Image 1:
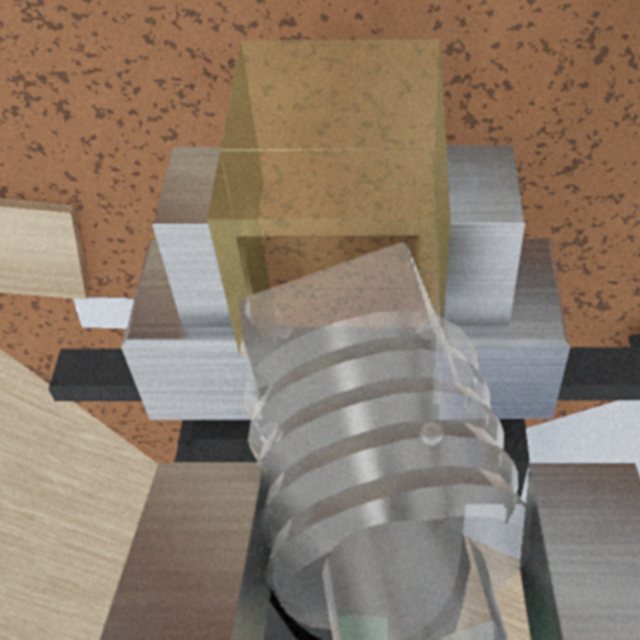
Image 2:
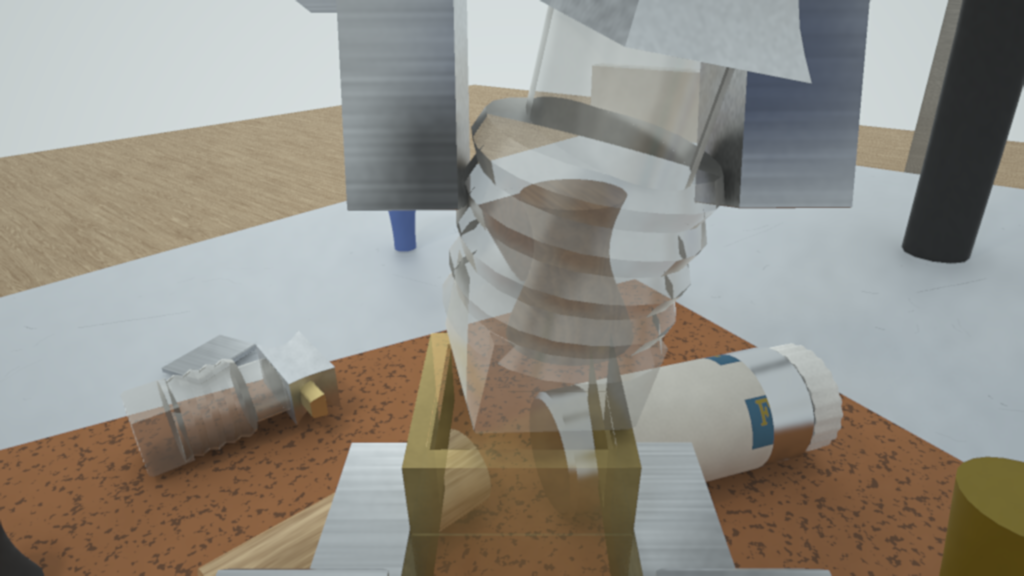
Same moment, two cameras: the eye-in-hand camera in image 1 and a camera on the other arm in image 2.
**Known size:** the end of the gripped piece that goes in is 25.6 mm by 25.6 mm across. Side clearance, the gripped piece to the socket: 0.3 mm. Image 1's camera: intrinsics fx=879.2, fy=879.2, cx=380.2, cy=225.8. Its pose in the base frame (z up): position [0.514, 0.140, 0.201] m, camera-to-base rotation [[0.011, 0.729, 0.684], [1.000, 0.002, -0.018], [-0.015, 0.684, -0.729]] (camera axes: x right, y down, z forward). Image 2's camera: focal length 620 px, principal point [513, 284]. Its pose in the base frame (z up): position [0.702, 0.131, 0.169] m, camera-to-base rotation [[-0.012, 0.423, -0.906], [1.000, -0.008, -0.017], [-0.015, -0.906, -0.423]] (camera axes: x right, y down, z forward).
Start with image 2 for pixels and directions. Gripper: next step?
Tilt the gripped piece's back end 13° left, pivoting on its leading end. Twist it 15° clockwise, as seen from its back end. Move the gripped piece 2.0 mm left and 1.0 mm farther from the camera. Then guide it straight in.
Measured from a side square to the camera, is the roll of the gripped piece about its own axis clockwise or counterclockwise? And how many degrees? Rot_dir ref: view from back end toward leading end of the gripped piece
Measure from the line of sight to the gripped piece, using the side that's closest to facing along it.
26° counterclockwise
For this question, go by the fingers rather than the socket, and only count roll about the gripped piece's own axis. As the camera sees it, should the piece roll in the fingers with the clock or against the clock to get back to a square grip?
with the clock
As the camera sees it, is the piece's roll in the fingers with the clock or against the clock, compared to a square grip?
against the clock
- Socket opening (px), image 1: [335, 293]
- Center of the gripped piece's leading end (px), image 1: [347, 315]
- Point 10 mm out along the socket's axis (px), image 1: [332, 347]
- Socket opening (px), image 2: [521, 390]
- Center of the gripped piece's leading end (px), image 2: [532, 378]
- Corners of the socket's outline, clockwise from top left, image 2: [450, 345], [590, 345], [608, 446], [434, 446]
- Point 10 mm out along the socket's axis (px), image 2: [520, 341]
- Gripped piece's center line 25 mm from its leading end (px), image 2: [571, 243]
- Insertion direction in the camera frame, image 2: [0.01, 0.87, 0.49]
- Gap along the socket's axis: 3.4 mm
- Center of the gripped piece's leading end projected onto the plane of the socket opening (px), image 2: [532, 394]
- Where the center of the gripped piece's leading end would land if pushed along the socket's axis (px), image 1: [347, 297]
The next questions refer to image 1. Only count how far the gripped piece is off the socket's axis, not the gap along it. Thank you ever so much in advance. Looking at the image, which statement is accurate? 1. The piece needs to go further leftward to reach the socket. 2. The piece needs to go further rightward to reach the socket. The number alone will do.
1
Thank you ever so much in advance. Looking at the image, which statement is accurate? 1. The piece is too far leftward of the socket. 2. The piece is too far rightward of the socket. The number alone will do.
2
